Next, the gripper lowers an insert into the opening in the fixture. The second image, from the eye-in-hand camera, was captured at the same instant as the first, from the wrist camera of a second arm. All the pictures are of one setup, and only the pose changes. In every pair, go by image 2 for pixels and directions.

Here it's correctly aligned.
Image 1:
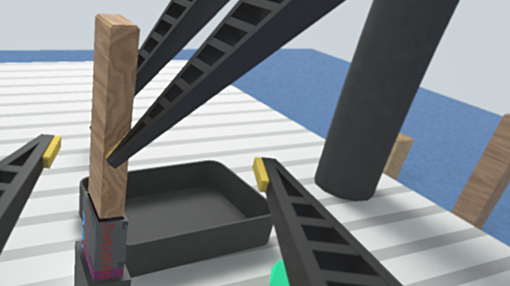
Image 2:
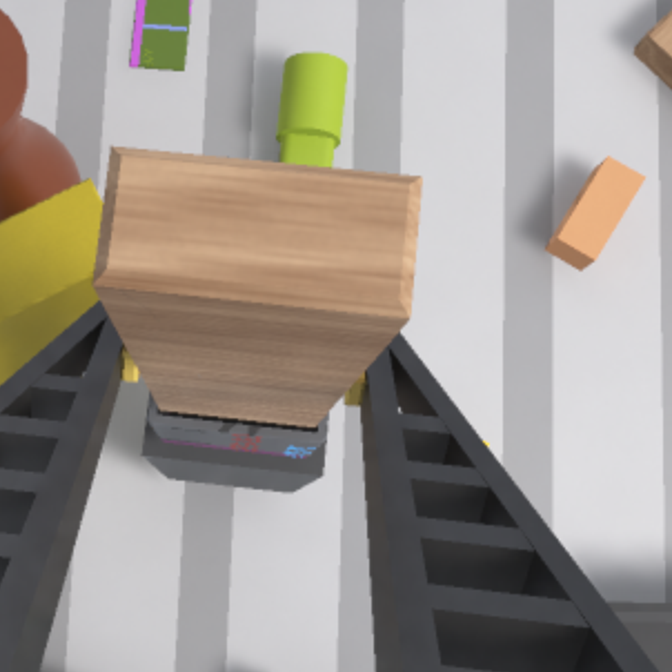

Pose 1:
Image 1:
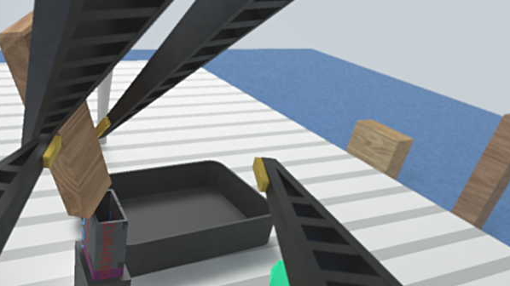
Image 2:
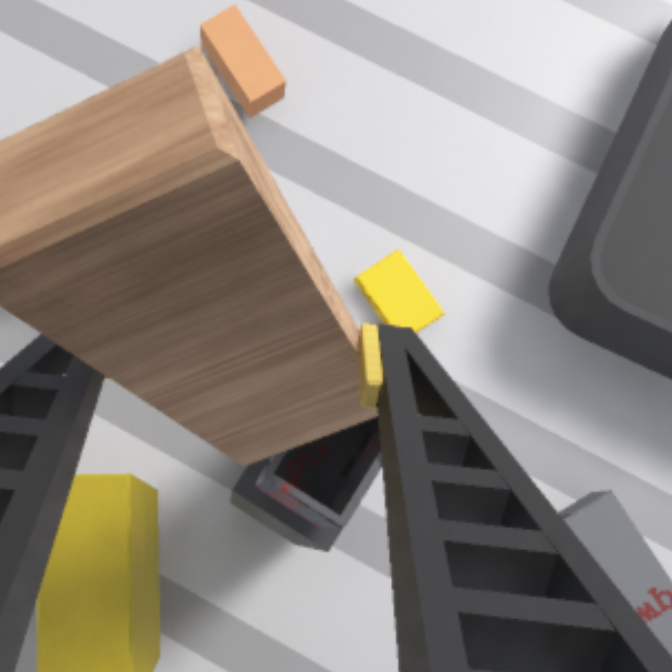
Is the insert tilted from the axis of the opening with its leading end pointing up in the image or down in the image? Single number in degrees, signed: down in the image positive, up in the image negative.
7

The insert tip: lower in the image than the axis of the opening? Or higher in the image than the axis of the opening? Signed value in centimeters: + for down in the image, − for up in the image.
-0.28

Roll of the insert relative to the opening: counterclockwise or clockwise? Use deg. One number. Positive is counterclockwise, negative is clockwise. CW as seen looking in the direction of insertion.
-39

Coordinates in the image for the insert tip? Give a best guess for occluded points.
(306,407)

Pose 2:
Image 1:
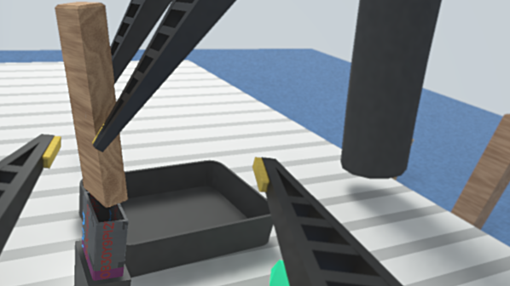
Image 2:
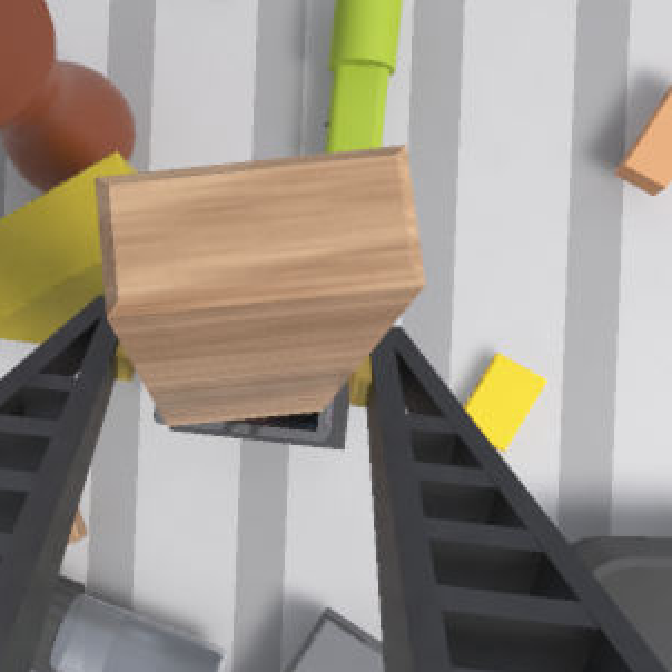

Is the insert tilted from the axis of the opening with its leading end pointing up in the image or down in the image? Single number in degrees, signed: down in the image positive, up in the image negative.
8

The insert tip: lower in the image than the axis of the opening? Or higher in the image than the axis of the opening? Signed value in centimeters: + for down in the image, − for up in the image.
-0.02

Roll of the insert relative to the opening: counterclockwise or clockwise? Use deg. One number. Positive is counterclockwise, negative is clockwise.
12

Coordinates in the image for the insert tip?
(240,384)

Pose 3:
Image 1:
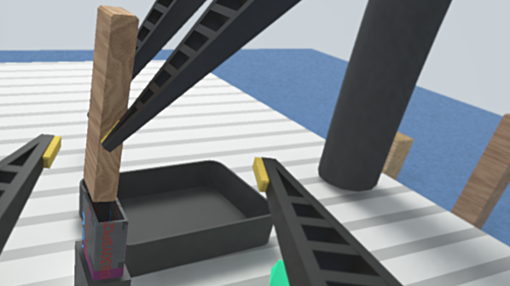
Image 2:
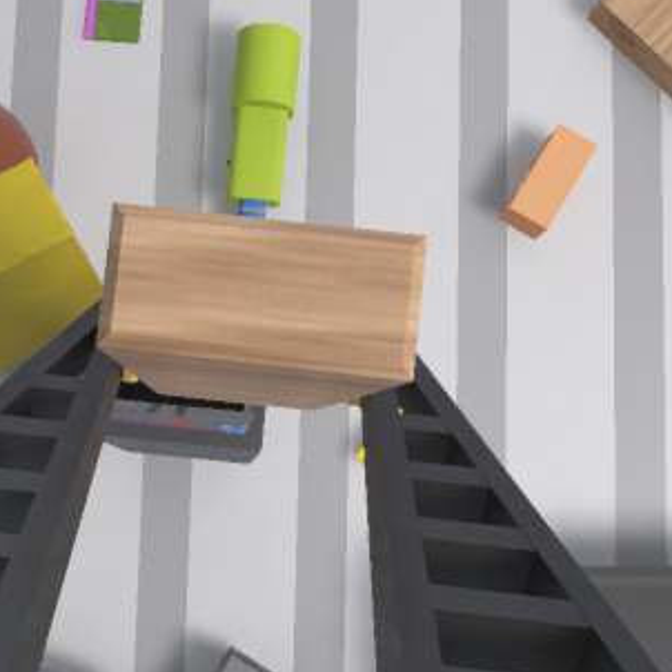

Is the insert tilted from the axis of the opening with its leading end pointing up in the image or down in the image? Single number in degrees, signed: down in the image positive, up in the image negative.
-3

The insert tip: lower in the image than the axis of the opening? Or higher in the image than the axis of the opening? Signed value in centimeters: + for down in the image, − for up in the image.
0.06

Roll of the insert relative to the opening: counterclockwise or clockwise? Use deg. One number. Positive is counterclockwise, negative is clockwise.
-1

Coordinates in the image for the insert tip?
(238,367)
